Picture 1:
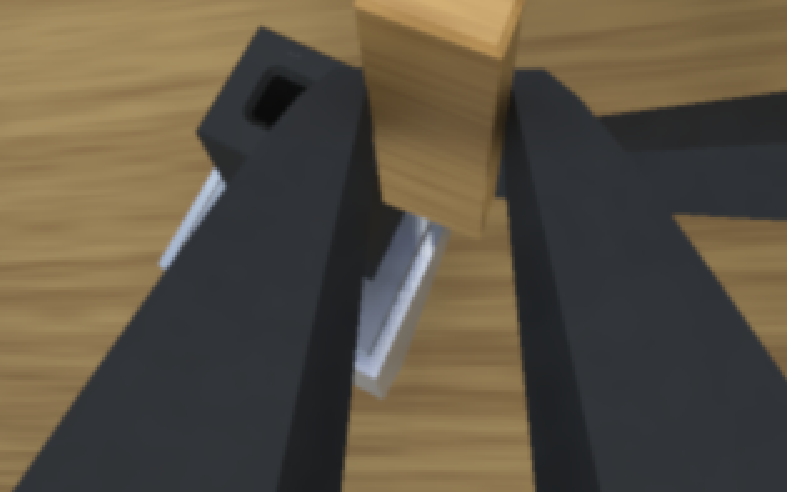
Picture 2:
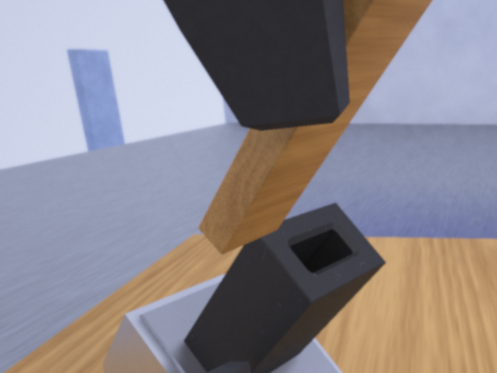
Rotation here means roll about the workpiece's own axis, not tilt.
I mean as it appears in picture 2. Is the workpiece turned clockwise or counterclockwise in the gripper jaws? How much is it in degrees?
Clockwise, 21°
